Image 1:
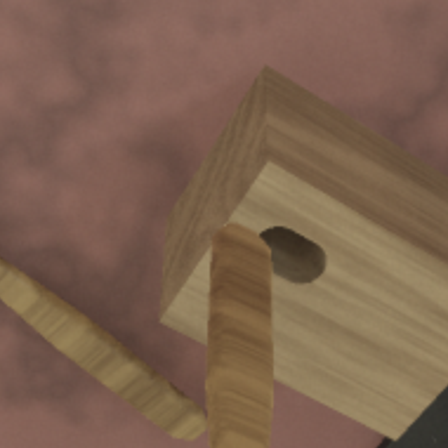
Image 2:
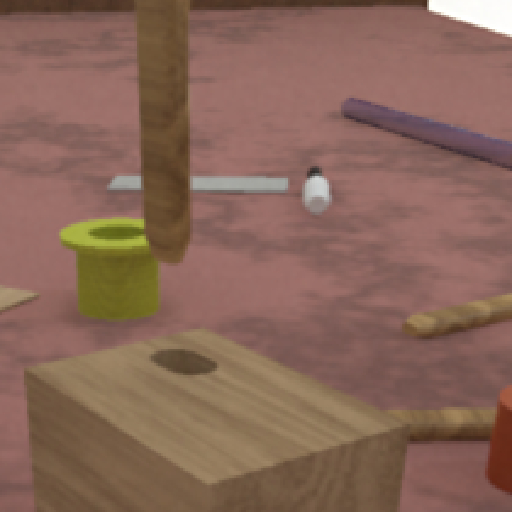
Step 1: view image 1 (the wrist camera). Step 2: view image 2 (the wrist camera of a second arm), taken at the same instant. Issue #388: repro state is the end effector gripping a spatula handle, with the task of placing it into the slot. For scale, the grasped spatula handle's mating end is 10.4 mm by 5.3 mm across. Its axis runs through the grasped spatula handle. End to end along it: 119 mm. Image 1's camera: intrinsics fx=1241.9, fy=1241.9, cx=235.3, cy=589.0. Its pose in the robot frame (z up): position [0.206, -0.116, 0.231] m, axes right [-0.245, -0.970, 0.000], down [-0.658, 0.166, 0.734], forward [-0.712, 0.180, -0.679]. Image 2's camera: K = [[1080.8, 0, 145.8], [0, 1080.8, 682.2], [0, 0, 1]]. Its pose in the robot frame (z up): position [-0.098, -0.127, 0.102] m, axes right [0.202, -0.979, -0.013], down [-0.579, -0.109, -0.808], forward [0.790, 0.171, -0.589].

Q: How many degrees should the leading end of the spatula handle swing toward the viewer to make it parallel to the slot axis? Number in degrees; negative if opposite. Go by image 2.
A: 2
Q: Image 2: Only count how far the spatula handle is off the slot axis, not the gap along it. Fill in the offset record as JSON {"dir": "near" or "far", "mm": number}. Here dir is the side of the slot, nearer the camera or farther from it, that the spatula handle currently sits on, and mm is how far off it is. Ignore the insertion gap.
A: {"dir": "far", "mm": 15}
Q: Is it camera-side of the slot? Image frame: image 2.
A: No.
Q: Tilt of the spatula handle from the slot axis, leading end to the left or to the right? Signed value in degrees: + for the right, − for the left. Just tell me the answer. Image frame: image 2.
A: 1
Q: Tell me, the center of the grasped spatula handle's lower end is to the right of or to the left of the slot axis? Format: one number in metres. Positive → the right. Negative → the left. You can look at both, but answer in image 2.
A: -0.003
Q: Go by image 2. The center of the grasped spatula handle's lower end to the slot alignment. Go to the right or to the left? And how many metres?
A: Right, 0.003 m
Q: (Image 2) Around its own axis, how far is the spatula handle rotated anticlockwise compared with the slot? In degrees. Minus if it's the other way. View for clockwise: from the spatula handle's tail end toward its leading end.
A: 3
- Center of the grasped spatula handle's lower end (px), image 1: [241, 234]
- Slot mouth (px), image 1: [289, 255]
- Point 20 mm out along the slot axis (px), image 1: [293, 321]
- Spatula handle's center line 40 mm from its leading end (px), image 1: [239, 394]
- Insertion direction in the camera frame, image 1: [0.00, -0.73, 0.68]
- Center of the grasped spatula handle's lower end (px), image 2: [168, 259]
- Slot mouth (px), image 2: [183, 361]
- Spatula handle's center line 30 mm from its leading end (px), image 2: [163, 68]
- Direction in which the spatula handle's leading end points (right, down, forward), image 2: [0.04, 0.79, 0.61]
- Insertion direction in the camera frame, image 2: [0.01, 0.81, 0.59]
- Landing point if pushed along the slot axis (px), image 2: [168, 333]
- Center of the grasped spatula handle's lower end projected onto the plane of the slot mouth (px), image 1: [241, 193]
